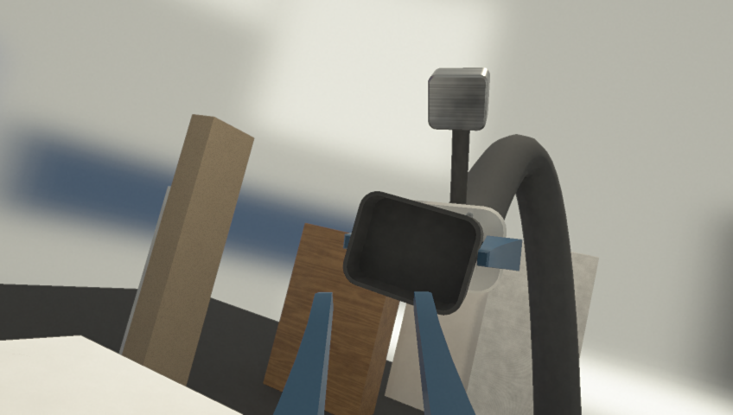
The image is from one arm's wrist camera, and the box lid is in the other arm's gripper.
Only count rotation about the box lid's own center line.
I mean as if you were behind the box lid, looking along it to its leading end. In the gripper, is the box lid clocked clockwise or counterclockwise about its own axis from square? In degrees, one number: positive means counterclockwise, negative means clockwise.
10

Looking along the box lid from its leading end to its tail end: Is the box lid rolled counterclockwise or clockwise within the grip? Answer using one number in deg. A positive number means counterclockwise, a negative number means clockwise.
-10

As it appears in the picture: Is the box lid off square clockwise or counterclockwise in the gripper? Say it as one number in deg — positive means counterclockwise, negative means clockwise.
-10

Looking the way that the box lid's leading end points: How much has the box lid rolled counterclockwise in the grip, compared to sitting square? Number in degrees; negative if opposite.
10
